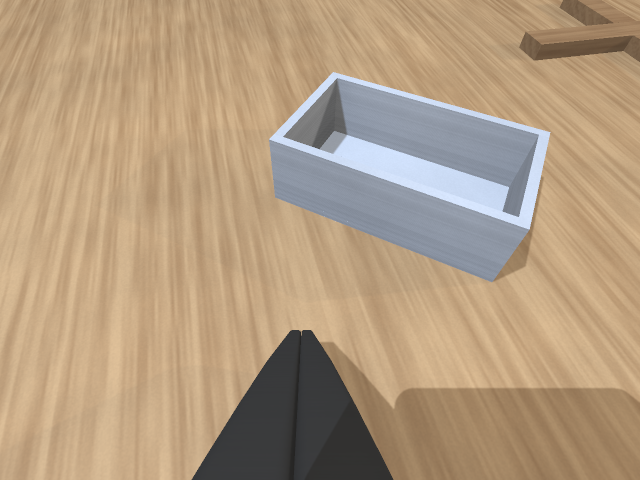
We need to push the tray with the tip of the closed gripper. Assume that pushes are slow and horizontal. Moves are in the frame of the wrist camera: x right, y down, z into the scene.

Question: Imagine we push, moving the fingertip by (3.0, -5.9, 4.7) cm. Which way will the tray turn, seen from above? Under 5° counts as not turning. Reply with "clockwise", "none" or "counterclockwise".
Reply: clockwise
